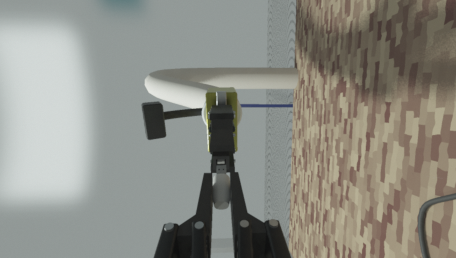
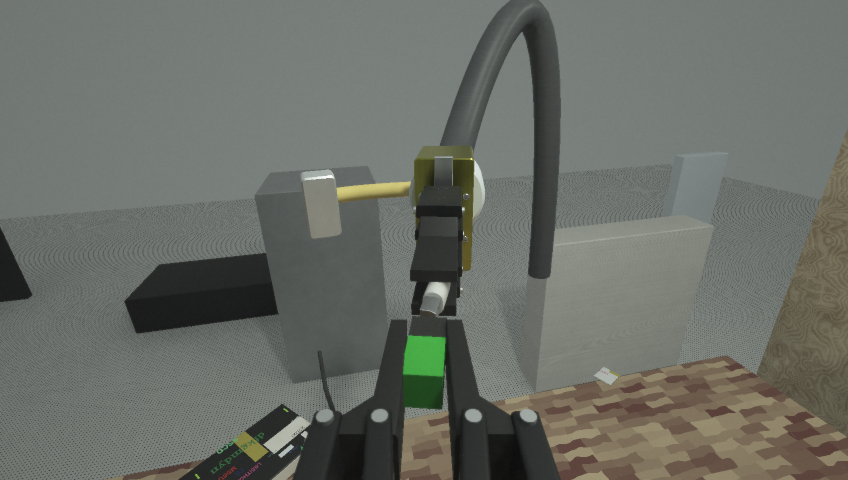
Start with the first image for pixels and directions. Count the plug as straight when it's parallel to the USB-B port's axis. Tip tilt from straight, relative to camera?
7° toward the camera.
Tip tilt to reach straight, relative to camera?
7° away from the camera.
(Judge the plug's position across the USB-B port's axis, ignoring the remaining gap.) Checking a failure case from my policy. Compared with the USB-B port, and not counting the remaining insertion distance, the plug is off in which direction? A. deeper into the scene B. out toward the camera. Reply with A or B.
B
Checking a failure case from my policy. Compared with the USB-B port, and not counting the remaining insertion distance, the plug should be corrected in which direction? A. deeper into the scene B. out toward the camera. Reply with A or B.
A
